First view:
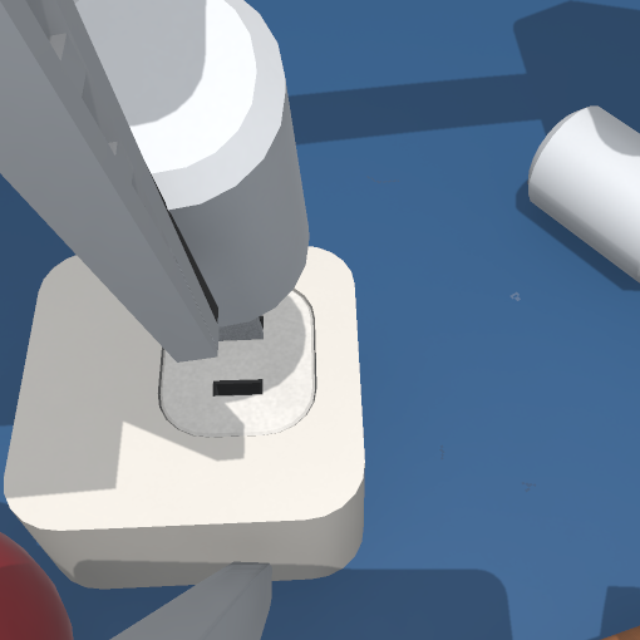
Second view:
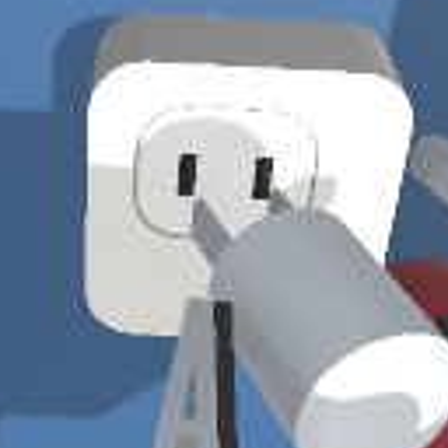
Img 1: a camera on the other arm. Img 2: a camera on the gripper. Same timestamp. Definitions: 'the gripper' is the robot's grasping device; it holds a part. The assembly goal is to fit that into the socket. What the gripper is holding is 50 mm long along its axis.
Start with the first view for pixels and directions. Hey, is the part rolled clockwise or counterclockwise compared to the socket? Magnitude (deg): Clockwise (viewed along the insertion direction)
0°
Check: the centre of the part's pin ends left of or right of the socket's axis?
right
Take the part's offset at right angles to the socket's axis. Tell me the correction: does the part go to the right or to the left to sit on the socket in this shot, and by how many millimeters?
To the left, 1.9 millimeters
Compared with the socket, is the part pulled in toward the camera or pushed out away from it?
Pulled in
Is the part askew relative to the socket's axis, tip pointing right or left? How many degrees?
right, 5°
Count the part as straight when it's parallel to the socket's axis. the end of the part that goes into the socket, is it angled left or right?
right
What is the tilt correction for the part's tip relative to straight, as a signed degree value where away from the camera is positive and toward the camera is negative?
-19°
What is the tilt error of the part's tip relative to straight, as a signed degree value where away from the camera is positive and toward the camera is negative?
+19°
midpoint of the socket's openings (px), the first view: (238, 354)
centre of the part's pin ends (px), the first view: (240, 293)
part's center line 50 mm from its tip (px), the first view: (150, 74)
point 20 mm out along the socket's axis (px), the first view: (221, 267)
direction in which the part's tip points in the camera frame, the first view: [-0.03, 0.18, 0.98]
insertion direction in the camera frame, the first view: [-0.04, 0.50, 0.87]
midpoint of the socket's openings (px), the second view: (224, 176)
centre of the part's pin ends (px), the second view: (234, 210)
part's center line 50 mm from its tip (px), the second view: (387, 416)
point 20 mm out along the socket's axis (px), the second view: (230, 237)
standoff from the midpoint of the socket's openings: 0.0153 m
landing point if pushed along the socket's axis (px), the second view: (229, 165)
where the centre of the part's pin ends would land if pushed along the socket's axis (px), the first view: (251, 357)
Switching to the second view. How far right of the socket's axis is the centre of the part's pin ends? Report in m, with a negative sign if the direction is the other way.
0.0010
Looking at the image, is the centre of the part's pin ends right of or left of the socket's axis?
right
